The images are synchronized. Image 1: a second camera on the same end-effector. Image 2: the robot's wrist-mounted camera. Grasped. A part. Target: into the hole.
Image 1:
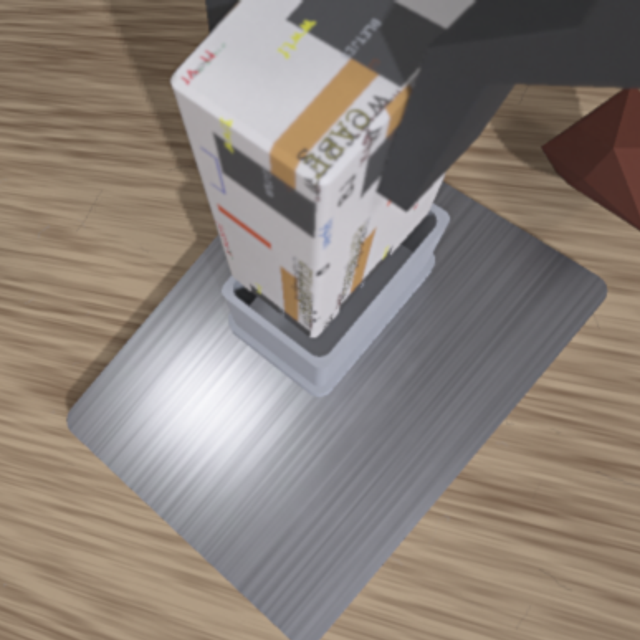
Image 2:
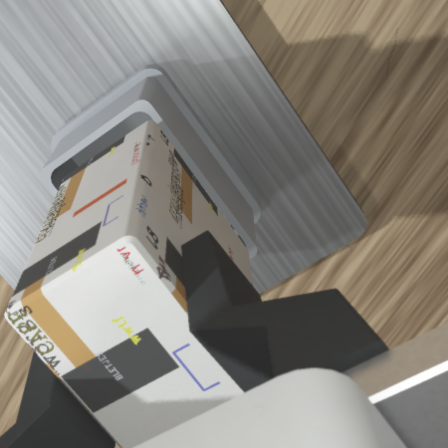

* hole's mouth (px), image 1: x=332, y=255
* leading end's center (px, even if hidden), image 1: x=327, y=243
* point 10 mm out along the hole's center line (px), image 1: x=334, y=236
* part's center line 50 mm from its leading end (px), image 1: x=344, y=75
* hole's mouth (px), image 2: x=148, y=213
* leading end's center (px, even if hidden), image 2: x=157, y=216
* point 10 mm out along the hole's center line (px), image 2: x=145, y=230
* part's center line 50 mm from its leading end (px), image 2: x=143, y=332
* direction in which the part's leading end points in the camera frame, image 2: [0.08, -0.44, 0.89]
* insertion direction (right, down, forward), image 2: [0.11, -0.43, 0.90]
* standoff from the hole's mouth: 2.6 mm
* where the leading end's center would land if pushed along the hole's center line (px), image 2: x=157, y=211
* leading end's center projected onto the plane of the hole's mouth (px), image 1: x=327, y=248
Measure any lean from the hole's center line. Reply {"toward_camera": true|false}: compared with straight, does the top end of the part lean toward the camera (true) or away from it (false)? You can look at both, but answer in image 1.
{"toward_camera": false}
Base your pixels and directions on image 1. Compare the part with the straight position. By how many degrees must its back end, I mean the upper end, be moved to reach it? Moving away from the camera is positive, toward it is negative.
-2°
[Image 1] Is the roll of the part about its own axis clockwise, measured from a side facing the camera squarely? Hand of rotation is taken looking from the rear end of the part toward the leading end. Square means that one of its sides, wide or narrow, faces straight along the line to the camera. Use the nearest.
yes
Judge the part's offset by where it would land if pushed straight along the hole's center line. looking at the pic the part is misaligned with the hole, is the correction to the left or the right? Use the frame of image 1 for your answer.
to the right
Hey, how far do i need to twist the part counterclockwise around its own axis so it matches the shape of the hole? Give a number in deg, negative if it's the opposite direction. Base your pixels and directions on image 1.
1
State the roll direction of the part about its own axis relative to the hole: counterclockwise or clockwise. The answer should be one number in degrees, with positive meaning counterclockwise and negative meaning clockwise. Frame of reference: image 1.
-1
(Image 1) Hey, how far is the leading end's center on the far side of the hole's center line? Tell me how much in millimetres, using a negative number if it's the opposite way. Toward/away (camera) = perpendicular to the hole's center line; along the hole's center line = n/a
1.9
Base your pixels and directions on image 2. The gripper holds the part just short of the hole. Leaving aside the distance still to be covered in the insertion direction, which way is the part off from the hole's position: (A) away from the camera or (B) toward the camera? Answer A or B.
B
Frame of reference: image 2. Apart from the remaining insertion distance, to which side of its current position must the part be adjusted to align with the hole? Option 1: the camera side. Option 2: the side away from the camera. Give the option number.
2
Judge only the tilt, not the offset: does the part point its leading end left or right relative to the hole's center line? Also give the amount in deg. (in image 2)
left, 2°
